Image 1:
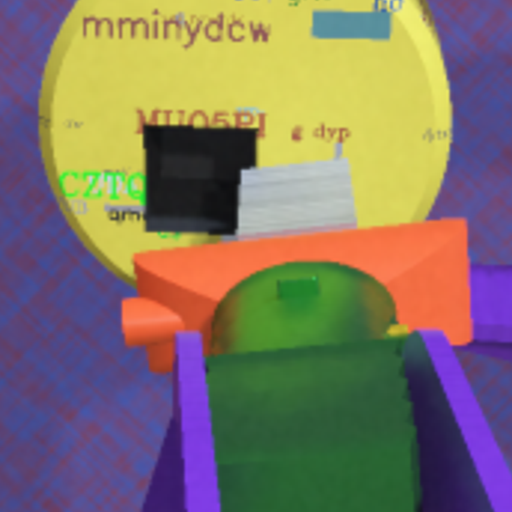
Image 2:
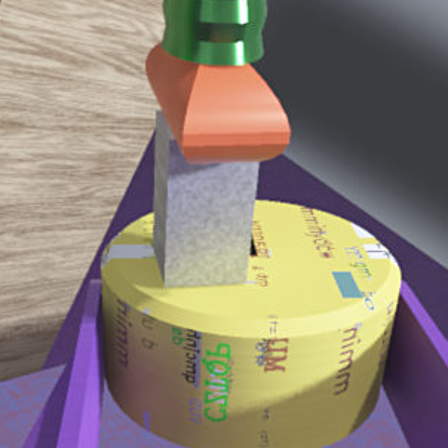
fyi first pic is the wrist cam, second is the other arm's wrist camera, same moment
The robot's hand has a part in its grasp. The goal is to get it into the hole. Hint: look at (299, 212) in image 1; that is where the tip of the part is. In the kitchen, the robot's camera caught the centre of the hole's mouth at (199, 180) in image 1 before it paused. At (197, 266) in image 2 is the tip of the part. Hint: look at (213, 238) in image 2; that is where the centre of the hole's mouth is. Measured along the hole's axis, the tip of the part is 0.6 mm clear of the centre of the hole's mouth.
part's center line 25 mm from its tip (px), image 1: (302, 286)
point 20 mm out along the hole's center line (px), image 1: (185, 239)
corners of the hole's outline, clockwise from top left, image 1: (143, 124), (258, 127), (254, 236), (143, 231)
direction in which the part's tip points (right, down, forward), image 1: [0.07, -0.46, 0.89]
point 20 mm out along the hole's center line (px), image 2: (218, 128)
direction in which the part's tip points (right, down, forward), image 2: [-0.02, 0.84, 0.55]
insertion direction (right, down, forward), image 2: [0.00, 0.86, 0.52]
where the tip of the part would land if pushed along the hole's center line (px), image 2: (197, 270)
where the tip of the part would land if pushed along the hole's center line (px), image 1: (299, 210)
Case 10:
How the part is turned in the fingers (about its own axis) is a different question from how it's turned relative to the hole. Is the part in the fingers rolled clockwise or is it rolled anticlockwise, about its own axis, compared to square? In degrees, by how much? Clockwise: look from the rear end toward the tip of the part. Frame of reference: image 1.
8° anticlockwise
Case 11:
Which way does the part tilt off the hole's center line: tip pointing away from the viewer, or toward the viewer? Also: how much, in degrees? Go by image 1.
2° away
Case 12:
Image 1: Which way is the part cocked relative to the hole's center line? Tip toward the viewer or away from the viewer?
away
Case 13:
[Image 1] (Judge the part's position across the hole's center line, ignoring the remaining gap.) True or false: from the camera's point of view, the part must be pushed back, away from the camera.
False
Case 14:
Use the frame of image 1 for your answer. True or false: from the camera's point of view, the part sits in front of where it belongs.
False
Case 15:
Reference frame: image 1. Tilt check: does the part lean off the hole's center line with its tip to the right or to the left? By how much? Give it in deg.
2° left
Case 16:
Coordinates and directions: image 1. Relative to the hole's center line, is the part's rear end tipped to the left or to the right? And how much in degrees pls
2° right
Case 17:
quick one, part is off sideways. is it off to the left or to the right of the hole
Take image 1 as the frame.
to the right
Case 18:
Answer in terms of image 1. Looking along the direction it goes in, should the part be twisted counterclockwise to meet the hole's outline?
No.
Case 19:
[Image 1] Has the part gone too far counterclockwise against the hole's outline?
Yes
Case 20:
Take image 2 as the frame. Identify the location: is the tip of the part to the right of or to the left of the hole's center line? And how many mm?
2.6 mm left
